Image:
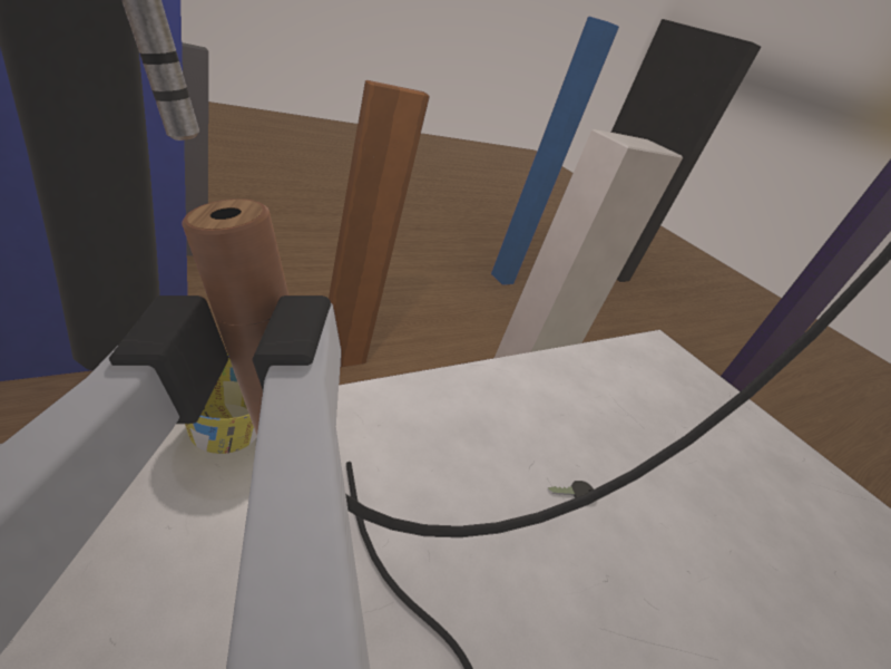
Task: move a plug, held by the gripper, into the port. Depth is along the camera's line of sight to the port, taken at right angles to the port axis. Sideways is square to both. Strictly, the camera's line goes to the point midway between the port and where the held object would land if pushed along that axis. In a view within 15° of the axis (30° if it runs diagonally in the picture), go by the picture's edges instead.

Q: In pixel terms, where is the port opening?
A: (225, 213)
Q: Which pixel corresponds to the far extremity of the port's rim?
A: (224, 208)
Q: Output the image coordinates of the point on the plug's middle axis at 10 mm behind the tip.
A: (153, 36)
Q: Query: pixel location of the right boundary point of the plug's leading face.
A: (196, 135)
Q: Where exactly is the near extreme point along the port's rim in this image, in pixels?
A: (227, 219)
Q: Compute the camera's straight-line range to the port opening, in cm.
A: 7.6 cm
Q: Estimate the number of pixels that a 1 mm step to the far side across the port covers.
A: 2.8
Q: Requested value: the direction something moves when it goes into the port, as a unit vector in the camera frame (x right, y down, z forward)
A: [0.00, 0.79, 0.61]
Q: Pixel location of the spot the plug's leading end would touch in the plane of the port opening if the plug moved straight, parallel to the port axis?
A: (214, 230)
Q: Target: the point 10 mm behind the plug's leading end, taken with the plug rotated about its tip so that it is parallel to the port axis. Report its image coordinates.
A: (153, 36)
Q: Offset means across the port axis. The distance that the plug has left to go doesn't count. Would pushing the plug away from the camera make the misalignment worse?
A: No
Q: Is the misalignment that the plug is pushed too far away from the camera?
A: No
